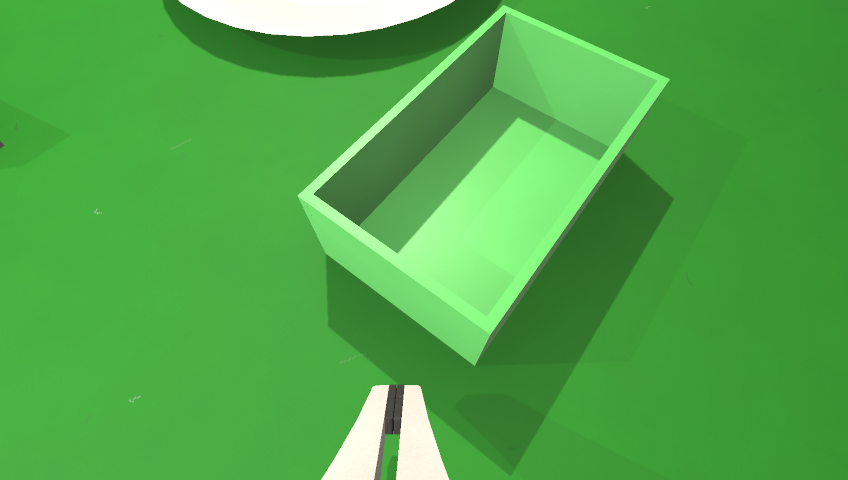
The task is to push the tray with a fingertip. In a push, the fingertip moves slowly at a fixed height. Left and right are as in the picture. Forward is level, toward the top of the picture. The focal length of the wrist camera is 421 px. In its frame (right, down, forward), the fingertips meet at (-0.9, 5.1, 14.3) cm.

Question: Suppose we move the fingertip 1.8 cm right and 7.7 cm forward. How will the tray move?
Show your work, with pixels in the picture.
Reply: The push goes from (397, 391) to (444, 199).
In the picture, it goes mostly up.
The center of mass is at (488, 178). Projected to the push's height, it's at (490, 169).
The push's line passes left of the center of mass.
Pushing up, left of the center of mass, turns it clockwise.
Answer: It slides, and turns clockwise by about 5° (seen from above).

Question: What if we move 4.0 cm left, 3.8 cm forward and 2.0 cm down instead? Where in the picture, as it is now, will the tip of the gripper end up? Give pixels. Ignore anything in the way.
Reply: (309, 304)
